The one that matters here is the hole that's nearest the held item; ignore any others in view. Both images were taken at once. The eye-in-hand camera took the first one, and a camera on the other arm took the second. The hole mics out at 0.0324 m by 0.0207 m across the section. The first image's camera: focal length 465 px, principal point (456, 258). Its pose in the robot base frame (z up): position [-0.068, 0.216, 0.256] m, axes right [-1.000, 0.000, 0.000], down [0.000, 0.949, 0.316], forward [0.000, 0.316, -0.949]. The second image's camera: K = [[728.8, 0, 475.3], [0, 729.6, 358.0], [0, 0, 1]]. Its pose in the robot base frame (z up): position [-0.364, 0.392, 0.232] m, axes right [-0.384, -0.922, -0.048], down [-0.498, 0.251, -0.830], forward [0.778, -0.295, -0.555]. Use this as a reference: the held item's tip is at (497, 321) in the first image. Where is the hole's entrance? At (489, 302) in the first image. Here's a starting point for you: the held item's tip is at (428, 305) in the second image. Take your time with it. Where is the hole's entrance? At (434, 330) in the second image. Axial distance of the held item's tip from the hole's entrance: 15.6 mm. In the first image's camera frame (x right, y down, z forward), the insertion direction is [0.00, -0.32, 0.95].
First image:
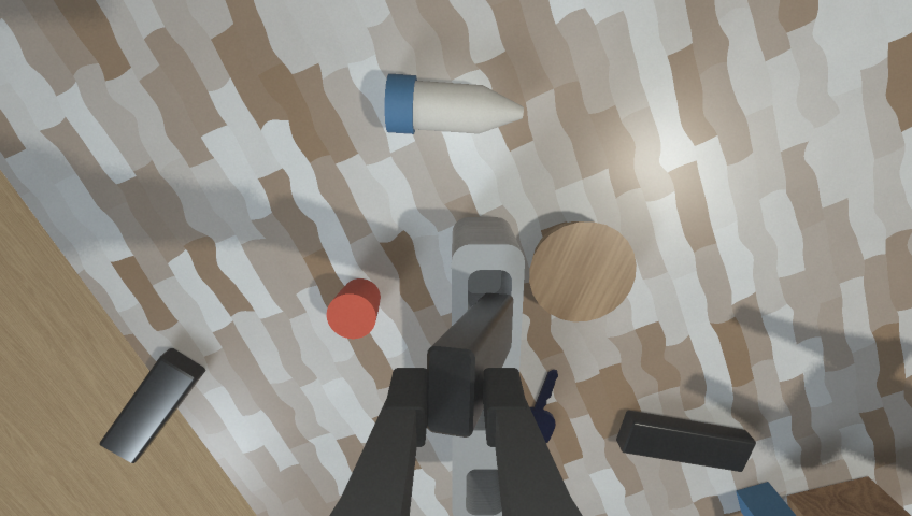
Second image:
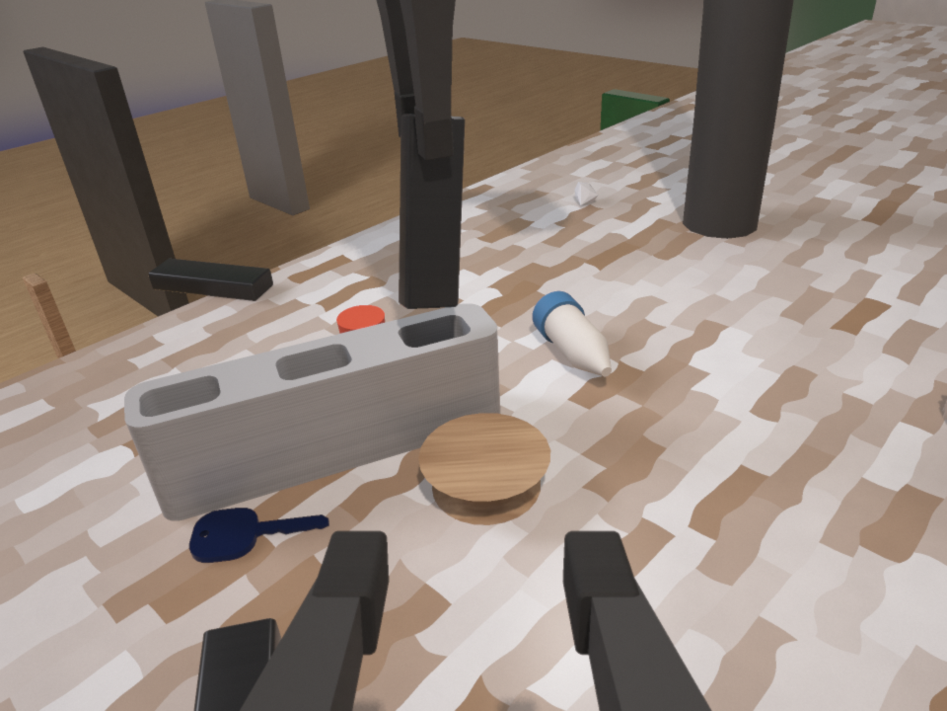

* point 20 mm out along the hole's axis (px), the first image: (492, 320)
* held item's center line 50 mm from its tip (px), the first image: (473, 356)
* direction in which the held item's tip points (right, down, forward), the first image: [0.25, -0.11, 0.96]
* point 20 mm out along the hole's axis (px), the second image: (430, 293)
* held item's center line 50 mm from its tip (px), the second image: (431, 192)
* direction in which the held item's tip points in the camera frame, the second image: [-0.04, 0.96, 0.27]
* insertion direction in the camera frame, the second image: [0.05, 0.83, 0.56]
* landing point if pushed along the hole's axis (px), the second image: (431, 334)
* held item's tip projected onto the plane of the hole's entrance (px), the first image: (494, 306)
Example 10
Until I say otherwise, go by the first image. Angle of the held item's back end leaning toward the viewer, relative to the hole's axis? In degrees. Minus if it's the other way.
14.3
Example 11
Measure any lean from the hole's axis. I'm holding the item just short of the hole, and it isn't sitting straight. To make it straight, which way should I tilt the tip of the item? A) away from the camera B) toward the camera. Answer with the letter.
B
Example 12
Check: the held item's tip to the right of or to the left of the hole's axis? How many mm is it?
right, 2 mm
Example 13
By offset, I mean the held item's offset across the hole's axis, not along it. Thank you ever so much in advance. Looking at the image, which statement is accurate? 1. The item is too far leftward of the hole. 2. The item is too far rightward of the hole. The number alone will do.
2
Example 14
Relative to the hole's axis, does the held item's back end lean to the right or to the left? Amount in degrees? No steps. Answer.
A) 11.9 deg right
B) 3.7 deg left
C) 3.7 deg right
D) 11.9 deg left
D
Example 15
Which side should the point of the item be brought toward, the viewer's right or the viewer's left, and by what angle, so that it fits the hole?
The viewer's left, 11.9°
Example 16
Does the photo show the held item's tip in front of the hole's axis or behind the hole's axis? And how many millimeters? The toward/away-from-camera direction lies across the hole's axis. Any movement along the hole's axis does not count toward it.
behind, 3 mm
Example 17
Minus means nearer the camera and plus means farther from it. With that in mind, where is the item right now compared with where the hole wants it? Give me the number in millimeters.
+3 mm
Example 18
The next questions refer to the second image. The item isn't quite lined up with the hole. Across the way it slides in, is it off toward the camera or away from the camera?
toward
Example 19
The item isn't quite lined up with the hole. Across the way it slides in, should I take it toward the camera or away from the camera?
away
